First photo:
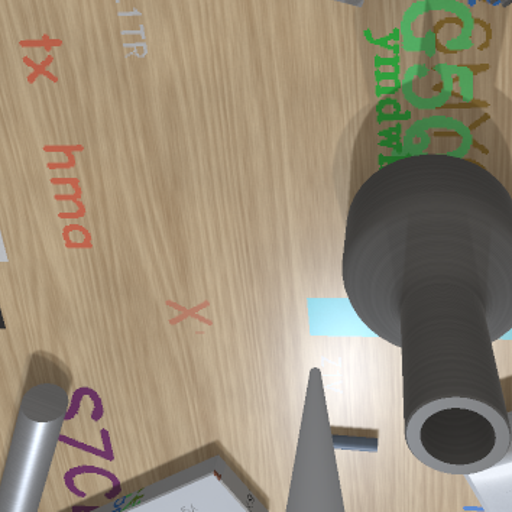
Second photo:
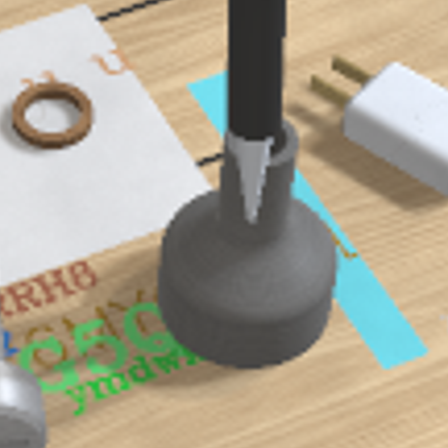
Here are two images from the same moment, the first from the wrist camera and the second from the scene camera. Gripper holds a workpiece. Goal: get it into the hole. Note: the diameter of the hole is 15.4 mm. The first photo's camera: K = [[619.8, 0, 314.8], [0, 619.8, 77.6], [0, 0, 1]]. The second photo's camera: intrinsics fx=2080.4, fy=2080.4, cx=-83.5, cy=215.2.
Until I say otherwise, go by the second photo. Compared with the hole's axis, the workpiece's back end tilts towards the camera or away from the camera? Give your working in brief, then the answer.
If it were straight, the workpiece would be seen about 40° from end-on
It's seen about 45° from end-on
Its back end leans 45 - 40 = 5° away from the camera, so its tip points towards the camera
Final answer: Away
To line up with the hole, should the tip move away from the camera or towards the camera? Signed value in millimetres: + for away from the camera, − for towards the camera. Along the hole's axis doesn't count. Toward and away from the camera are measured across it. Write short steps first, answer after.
The second photo: tip at (251, 219), hole at (261, 137)
The first photo: tip at (315, 371), hole at (457, 436)
Let g be the gap along the axis, d the offset away from the second photo's camera, and s the offset to the right in the second photo
s ≈ -0.3 mm
In the second photo it looks -23.1 mm out along the axis: 0.68 g + 0.74 d = -23.1
In the first photo it looks -26.2 mm across the axis (right is positive): 0.78 d - 0.62 s = -26.2
Solving: g = 2.8 mm, d = -33.8 mm
Final answer: 33.8
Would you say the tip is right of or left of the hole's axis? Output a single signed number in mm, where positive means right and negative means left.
-0.3
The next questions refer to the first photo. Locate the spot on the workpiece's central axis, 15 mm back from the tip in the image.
(315, 437)
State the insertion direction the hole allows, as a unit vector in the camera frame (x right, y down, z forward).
[0.11, -0.32, 0.94]
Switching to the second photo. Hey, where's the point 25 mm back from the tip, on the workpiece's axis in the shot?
(253, 154)
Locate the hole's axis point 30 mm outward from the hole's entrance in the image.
(268, 66)
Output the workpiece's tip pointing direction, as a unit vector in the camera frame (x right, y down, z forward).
[0.09, 0.71, 0.69]
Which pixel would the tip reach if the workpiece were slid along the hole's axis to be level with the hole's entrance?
(250, 225)
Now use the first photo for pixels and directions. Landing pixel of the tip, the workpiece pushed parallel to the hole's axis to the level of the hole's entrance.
(316, 361)
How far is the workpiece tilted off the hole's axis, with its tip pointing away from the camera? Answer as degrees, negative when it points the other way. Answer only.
0
